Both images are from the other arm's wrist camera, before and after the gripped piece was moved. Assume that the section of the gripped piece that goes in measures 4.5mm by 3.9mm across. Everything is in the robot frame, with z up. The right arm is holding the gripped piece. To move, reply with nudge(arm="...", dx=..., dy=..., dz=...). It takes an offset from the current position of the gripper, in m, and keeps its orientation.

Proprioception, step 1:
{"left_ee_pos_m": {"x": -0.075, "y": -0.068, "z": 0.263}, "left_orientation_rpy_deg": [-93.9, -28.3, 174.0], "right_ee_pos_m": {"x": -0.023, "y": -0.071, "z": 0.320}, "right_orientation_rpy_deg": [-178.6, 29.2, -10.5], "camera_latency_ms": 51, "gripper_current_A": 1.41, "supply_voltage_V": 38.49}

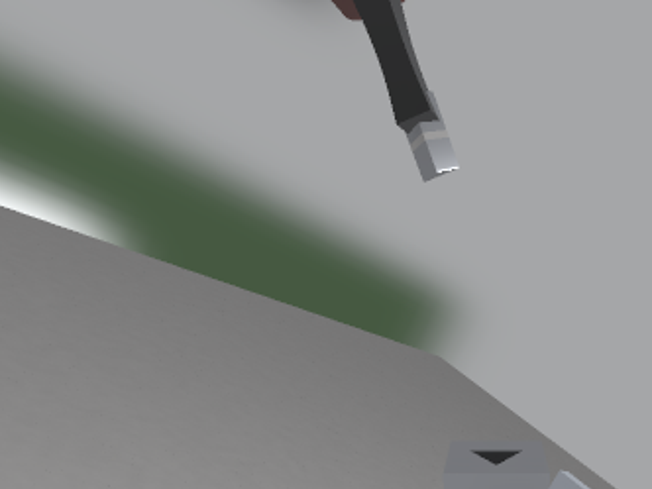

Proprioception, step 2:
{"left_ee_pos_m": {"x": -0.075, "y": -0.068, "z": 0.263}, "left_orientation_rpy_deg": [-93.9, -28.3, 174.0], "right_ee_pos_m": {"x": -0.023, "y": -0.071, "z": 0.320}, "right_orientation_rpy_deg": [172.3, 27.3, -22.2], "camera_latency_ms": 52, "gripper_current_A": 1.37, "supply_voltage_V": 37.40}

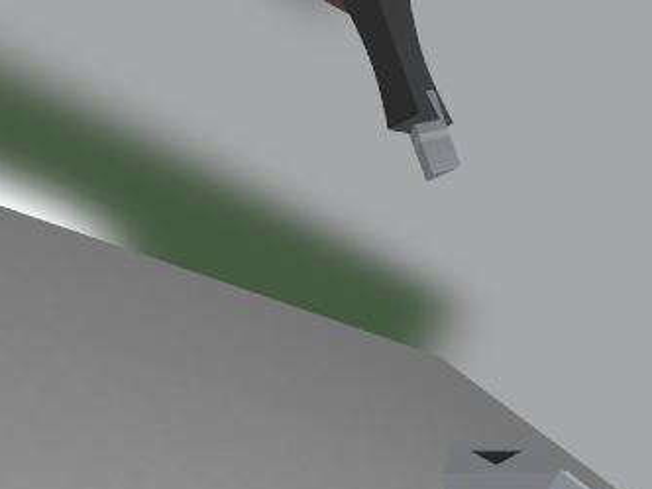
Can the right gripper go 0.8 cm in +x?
nudge(arm="right", dx=0.008, dy=0.000, dz=0.000)
